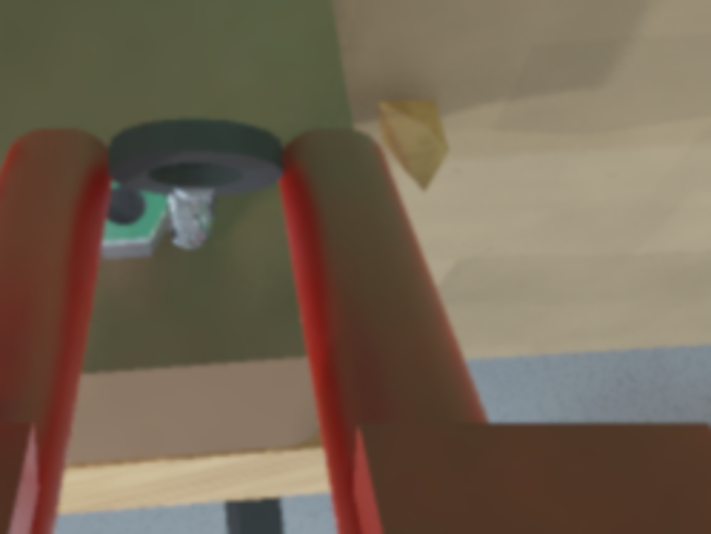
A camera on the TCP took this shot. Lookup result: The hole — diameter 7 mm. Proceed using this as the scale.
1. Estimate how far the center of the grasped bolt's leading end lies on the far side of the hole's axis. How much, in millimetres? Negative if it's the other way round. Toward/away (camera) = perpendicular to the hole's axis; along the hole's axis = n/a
-10
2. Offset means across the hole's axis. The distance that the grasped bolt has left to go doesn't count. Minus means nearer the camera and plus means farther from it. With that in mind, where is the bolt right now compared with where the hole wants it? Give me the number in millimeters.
-10 mm
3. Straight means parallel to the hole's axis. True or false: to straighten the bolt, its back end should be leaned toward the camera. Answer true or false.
false
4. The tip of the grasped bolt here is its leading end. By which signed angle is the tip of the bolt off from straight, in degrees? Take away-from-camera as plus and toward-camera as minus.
+13°
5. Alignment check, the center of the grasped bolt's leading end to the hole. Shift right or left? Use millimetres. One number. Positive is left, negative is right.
9
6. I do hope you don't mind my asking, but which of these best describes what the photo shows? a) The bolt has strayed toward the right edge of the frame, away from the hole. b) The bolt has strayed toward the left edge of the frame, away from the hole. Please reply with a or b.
a
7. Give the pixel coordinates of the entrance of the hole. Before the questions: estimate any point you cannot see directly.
(124, 205)
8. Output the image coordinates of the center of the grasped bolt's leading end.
(189, 227)
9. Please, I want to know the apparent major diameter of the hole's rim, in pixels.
45
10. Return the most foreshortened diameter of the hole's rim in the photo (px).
40
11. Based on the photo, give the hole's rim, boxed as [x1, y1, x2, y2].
[101, 185, 146, 225]
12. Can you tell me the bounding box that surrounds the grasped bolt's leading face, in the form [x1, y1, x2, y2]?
[169, 207, 209, 247]
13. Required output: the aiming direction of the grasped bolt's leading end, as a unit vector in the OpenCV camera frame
[-0.02, 0.26, 0.96]
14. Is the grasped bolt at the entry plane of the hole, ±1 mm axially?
no
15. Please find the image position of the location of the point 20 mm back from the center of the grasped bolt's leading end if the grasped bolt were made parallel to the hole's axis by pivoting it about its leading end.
(189, 157)
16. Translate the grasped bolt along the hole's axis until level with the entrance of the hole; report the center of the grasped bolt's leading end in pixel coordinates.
(189, 259)
